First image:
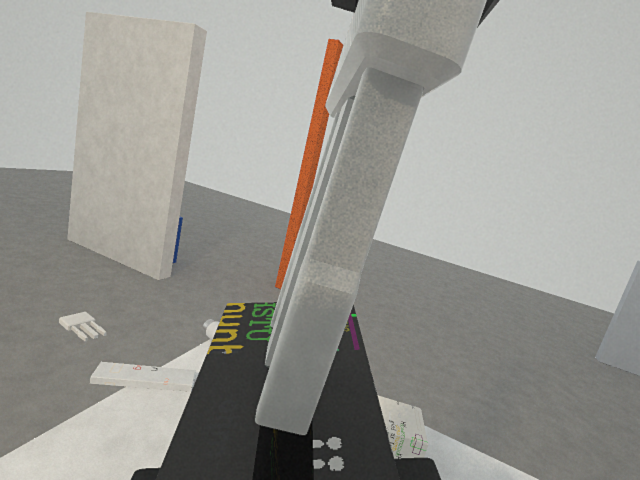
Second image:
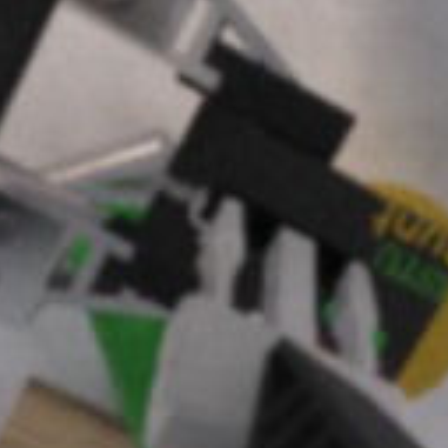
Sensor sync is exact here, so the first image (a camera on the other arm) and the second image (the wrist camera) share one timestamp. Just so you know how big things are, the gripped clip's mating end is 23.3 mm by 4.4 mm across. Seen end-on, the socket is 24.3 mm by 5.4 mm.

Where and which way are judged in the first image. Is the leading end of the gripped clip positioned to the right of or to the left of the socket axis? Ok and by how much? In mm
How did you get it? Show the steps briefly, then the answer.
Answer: Tip at (284, 363), socket at (287, 400)
Gap along the axis ≈ 4.6 mm
Pushed straight in, it lands at (286, 397)
Its miss has a component of 1.5 px to the left
Scale that way ≈ 8.92 px/mm
Offset = 1.5 / 8.92 = 0.2 mm
Final answer: 0.2 mm left
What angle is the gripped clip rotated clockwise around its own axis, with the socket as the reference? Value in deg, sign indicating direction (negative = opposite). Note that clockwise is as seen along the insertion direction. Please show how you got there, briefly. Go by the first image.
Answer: Across its tip, its midline runs from (265, 358) to (304, 368)
Matched to the socket, that would run from (265, 358) to (304, 368)
So it's rolled about 0°
Final answer: 0
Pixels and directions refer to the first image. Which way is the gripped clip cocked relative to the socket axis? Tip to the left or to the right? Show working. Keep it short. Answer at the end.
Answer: Tip at (284, 363)
30 mm back along its center line: (372, 89)
If it were straight, that would be at (273, 61)
The difference has a component of 104.6 px to the right
At about 10.92 px/mm, that's 104.6 / 10.92 = 9.6 mm
Its rear end leans asin(9.6 / 30) = 19° that way, so its tip points to the left
Final answer: Left
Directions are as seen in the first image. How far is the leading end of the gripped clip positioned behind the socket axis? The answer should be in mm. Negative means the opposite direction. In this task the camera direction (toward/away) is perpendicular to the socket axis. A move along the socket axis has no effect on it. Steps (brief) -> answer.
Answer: Tip at (284, 363), socket at (287, 400)
Gap along the axis ≈ 4.6 mm
Pushed straight in, it lands at (286, 397)
Its miss has a component of 3.1 px away from the viewer
Scale that way ≈ 6.59 px/mm
Offset = 3.1 / 6.59 = 0.5 mm
Final answer: 0.5
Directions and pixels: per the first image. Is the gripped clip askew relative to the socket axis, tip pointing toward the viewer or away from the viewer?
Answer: Toward
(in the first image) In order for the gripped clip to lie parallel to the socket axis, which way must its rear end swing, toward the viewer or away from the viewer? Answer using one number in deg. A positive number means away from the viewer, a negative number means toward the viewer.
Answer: -8
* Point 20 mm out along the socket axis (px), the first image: (281, 230)
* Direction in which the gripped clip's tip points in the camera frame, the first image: [-0.30, 0.94, 0.14]
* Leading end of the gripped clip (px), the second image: (290, 247)
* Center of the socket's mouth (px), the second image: (286, 243)
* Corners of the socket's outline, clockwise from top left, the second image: (216, 180), (375, 268), (355, 304), (197, 217)
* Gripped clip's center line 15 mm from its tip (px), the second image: (288, 303)
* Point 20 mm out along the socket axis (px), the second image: (286, 260)
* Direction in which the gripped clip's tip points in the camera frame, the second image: [0.05, -0.59, 0.81]
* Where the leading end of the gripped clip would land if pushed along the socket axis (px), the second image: (290, 243)
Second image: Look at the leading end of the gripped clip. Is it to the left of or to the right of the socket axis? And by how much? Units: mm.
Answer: 0.5 mm right
